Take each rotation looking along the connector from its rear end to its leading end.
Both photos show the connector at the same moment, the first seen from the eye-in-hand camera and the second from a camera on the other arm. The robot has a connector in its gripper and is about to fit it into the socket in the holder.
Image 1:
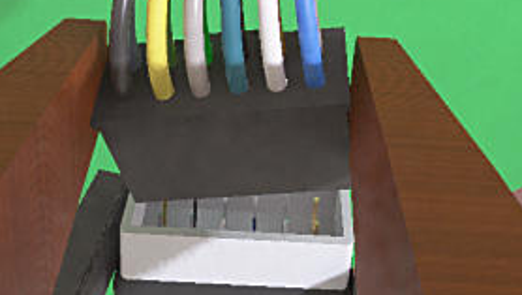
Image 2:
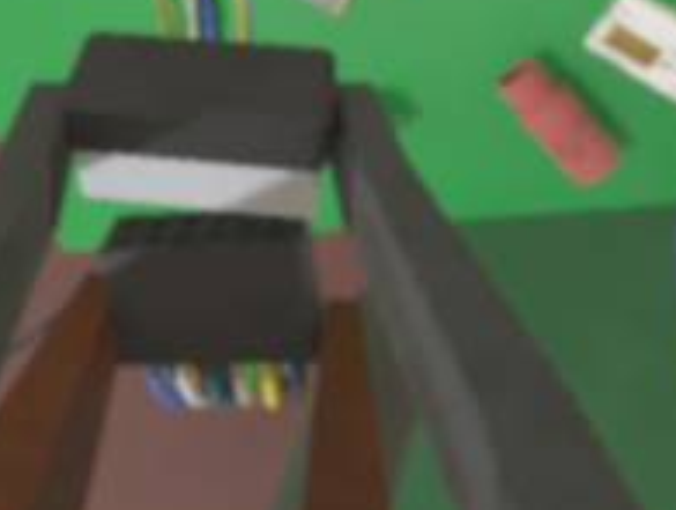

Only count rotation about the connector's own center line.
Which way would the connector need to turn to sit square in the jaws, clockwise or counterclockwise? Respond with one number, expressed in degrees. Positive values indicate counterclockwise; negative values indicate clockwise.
-2
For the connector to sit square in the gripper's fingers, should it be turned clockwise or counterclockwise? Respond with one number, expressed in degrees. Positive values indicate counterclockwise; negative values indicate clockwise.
-2
